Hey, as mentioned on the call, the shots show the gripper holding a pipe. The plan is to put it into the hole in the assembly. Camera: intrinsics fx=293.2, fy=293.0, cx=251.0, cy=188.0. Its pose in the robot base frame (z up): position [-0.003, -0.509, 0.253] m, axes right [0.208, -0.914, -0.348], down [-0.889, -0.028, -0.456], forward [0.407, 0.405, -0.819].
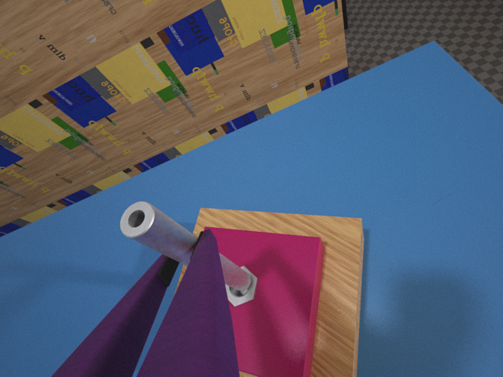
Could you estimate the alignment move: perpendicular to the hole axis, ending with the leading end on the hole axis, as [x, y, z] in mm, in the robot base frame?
[-2.9, 2.1, 0.0]

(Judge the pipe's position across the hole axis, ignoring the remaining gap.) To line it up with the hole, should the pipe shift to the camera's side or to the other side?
the other side

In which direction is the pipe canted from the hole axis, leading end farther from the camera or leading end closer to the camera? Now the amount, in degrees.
5 deg farther

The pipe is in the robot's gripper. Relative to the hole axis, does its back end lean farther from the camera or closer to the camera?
Closer

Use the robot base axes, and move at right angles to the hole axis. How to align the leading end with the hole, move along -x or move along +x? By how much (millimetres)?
2.9 mm -x

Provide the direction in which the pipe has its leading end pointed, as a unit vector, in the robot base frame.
[0.01, 0.09, -1.00]
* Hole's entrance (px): [239, 285]
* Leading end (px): [241, 280]
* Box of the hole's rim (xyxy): [230, 275, 248, 295]
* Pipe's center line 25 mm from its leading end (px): [228, 273]
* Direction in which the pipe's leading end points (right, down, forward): [0.27, 0.45, 0.85]
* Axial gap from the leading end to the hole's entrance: 2.9 mm
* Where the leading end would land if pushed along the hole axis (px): [243, 281]
